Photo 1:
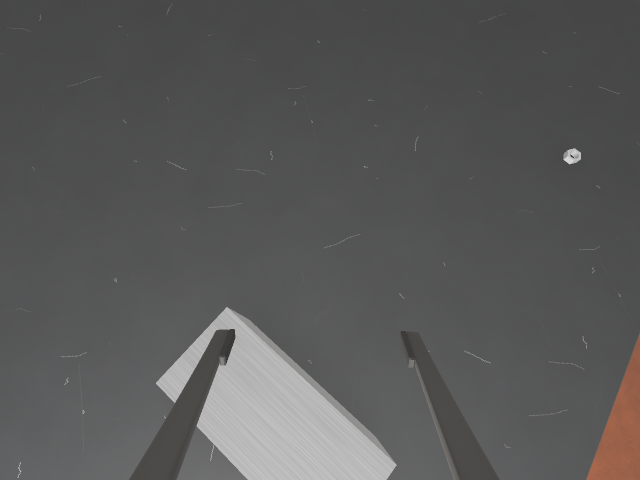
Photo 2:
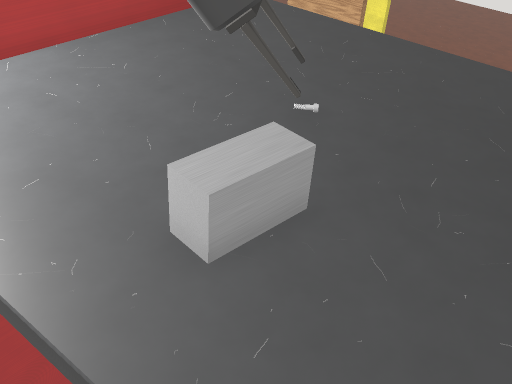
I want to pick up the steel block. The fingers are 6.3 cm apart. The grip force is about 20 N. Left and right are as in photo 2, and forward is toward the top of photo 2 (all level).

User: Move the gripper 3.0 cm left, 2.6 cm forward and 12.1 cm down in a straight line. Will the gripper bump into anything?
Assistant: Yes
